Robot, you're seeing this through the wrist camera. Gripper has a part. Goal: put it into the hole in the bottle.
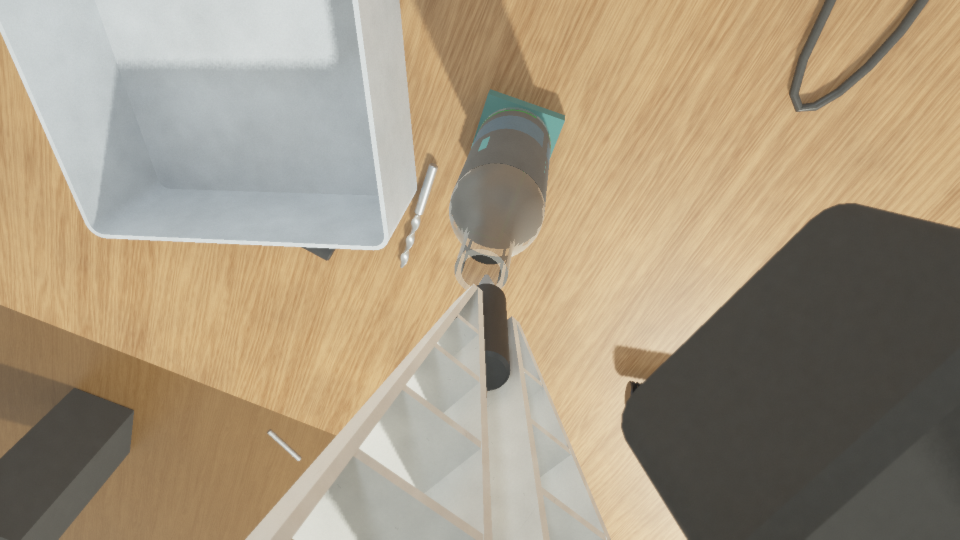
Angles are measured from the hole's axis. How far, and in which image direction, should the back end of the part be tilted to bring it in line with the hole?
5° to the left

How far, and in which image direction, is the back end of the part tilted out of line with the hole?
5° to the right

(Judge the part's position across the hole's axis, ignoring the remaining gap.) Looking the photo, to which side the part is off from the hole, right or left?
Right

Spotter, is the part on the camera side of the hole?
Yes

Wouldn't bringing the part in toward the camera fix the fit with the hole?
No

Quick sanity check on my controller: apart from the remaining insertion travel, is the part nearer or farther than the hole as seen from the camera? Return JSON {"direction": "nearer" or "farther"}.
{"direction": "nearer"}

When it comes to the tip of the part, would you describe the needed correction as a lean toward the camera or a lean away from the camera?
Toward

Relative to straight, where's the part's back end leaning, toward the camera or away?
It's leaning toward the camera.

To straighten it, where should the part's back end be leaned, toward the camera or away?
It should be leaned away from the camera.
